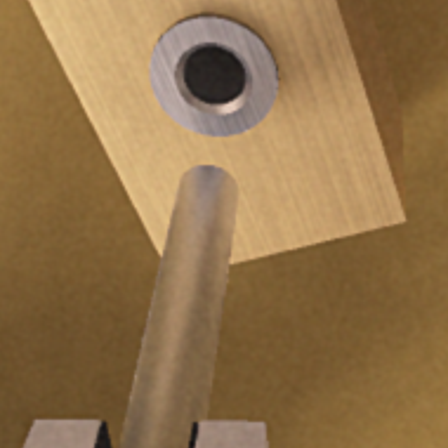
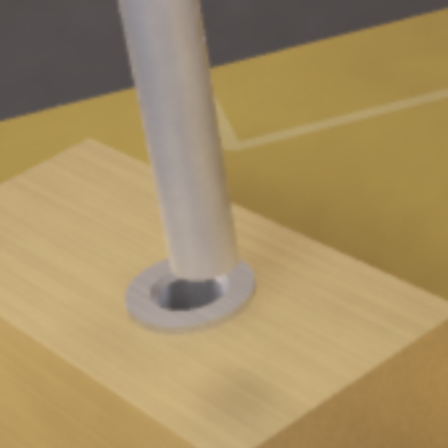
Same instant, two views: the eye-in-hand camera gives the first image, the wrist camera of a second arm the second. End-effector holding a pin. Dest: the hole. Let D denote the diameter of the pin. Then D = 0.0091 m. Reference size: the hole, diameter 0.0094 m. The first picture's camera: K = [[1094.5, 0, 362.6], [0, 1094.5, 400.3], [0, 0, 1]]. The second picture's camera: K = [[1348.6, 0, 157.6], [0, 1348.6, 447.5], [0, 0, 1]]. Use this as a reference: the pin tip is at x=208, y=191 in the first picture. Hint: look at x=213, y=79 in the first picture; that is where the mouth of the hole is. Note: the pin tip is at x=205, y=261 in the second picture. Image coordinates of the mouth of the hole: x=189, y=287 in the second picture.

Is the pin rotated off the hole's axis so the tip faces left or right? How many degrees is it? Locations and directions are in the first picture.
0°
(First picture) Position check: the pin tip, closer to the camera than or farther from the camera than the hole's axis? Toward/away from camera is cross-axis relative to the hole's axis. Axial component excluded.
Farther
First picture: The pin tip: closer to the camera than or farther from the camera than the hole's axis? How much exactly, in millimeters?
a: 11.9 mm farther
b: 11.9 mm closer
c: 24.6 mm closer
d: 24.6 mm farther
a
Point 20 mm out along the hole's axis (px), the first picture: x=198, y=149
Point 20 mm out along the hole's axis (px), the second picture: x=164, y=163
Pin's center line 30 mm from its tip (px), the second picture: x=166, y=42
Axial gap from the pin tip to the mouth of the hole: 11.1 mm
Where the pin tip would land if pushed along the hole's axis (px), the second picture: x=218, y=330
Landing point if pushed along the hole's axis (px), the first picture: x=216, y=152
